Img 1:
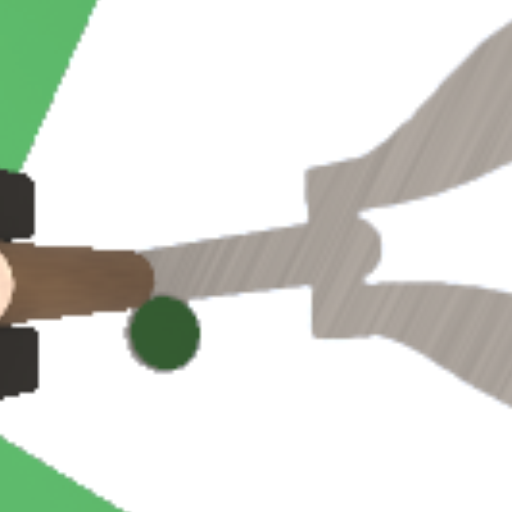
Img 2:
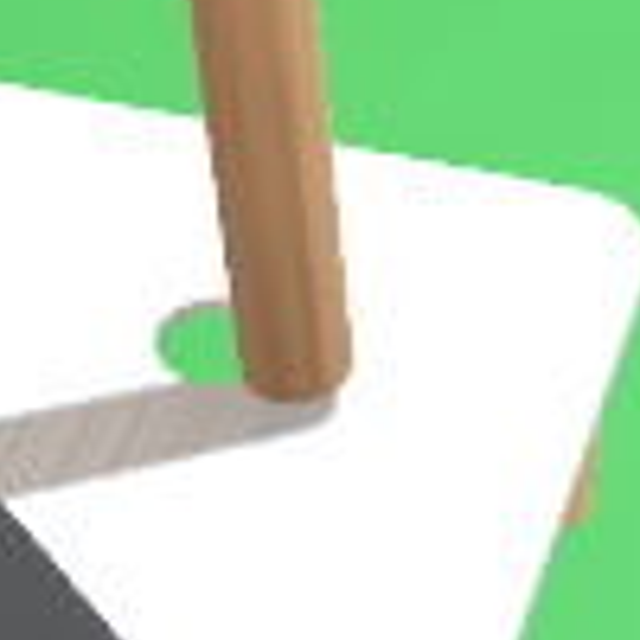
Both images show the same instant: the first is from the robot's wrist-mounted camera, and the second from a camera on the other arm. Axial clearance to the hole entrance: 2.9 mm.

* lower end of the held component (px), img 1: (124, 280)
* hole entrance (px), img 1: (162, 333)
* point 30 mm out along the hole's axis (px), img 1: (86, 344)
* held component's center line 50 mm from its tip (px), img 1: (16, 282)
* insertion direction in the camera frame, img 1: [0.47, 0.04, 0.88]
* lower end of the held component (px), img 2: (297, 363)
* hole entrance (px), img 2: (223, 335)
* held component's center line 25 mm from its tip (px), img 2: (262, 87)
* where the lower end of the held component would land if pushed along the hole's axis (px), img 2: (297, 393)
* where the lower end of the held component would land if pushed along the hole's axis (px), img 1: (131, 279)
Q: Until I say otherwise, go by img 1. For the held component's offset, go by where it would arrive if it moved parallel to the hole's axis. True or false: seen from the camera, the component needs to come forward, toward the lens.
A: True
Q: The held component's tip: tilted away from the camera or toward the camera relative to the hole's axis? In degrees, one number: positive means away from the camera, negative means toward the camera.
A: 6
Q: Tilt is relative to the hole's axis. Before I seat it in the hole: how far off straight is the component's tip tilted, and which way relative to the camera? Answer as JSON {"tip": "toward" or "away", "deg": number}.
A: {"tip": "away", "deg": 6}
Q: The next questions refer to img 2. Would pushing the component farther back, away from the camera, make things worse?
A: No
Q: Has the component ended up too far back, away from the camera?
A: No
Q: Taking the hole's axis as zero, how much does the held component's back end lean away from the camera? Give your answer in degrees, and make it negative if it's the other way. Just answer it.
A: -1
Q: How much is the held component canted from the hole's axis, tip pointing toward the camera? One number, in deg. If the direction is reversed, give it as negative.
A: -1
